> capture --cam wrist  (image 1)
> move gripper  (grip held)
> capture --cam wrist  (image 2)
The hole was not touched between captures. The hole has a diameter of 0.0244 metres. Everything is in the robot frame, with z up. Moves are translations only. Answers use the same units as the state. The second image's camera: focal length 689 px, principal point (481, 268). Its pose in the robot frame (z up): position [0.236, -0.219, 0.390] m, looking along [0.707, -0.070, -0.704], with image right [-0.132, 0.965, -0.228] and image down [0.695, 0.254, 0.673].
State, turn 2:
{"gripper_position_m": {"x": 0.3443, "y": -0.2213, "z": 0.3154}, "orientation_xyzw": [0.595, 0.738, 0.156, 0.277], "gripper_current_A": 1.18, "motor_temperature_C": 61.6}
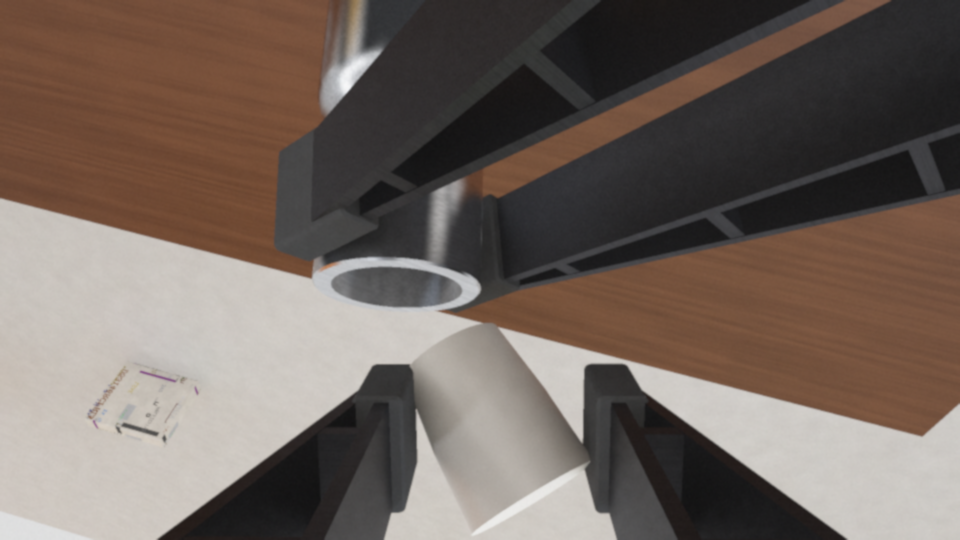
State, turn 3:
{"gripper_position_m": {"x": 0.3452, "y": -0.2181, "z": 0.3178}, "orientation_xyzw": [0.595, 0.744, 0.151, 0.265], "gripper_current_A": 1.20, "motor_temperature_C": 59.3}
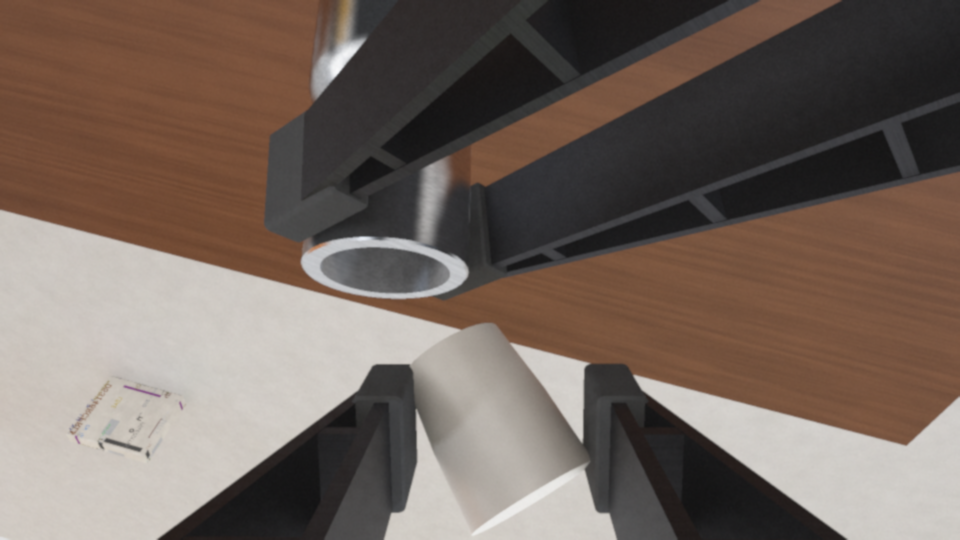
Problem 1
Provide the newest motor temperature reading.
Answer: 59.3 C
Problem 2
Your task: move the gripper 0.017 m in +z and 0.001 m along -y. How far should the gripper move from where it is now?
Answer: {"x": 0.0000, "y": -0.0010, "z": 0.0170}
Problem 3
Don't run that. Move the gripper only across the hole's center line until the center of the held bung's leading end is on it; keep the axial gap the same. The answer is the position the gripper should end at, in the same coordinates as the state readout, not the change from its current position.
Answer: {"x": 0.3402, "y": -0.2305, "z": 0.3235}
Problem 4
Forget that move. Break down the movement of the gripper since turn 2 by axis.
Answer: {"x": 0.0009, "y": 0.0032, "z": 0.0024}
